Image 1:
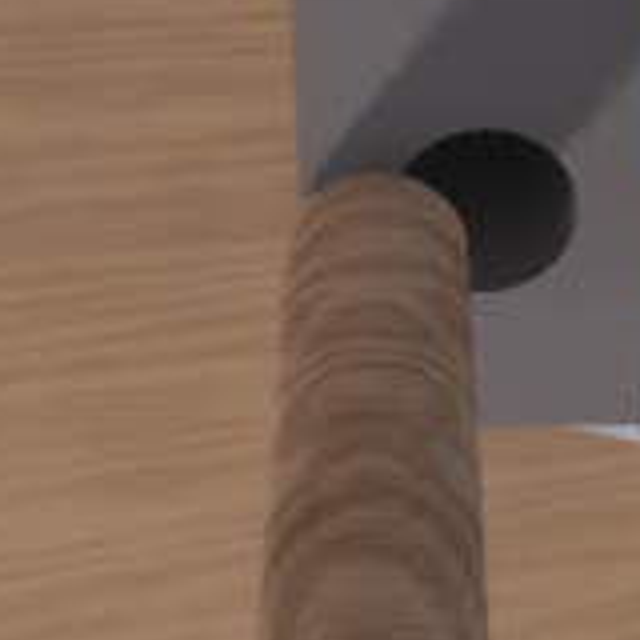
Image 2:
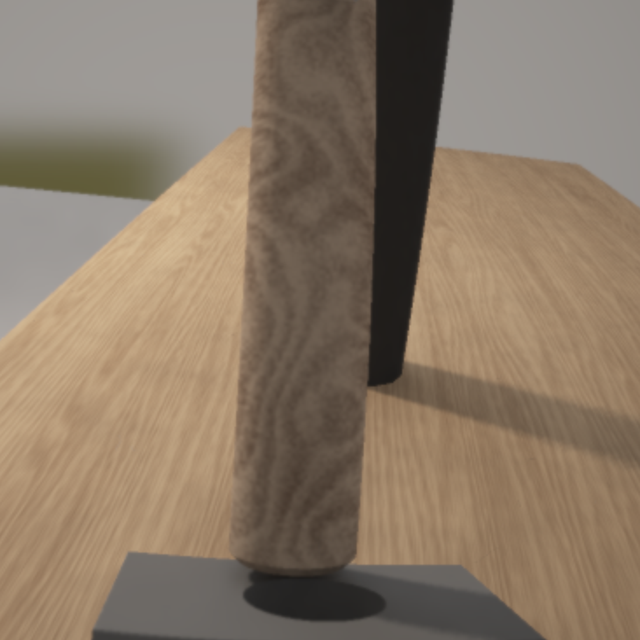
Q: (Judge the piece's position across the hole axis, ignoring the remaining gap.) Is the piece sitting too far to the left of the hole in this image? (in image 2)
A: Yes
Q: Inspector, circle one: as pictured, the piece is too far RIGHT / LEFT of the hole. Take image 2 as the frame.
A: Left
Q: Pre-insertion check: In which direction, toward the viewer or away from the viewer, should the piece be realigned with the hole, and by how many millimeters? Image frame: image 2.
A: Toward the viewer, 10.1 mm
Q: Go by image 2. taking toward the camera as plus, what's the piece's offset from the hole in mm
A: -10.1 mm
